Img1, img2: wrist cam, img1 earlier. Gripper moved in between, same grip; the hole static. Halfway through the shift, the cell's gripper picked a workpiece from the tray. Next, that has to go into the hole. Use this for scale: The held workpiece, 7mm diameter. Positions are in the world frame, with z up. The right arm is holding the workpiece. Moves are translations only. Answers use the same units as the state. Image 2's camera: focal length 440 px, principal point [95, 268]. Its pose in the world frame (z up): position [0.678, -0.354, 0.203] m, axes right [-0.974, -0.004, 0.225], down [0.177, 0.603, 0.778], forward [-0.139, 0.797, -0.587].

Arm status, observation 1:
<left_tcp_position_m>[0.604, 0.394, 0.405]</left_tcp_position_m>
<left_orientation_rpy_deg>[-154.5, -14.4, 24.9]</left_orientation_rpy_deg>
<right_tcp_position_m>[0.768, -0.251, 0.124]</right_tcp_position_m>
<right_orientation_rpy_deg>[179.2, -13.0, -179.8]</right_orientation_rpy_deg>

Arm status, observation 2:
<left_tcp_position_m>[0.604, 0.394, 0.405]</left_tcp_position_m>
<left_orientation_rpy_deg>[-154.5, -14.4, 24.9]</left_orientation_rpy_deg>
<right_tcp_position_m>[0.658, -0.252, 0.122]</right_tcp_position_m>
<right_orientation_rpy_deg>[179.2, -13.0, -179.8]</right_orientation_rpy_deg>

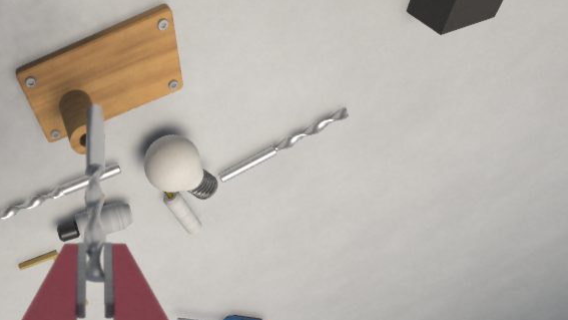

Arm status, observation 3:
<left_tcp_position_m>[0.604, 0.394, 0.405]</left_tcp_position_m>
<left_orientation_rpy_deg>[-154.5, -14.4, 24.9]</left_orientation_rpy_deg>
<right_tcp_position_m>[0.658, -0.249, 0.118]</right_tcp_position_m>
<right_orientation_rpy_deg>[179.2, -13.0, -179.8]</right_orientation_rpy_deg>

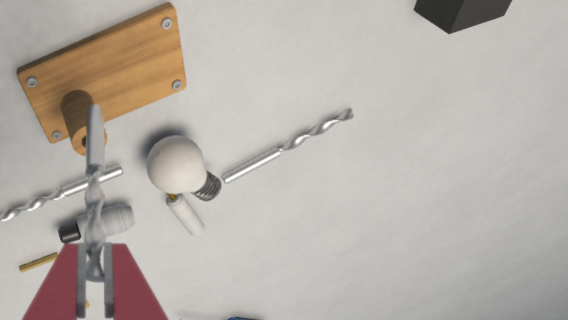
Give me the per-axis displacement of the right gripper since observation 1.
[-0.110, 0.002, -0.006]

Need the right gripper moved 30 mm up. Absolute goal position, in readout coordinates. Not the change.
[0.658, -0.249, 0.148]

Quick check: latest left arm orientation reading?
[-154.5, -14.4, 24.9]
